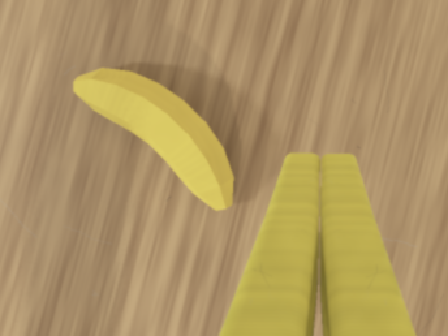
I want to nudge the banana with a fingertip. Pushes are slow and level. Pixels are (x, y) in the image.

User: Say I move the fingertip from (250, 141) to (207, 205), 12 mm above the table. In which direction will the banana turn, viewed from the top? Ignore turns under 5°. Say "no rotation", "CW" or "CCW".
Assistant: CW

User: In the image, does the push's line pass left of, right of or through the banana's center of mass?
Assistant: Right of it
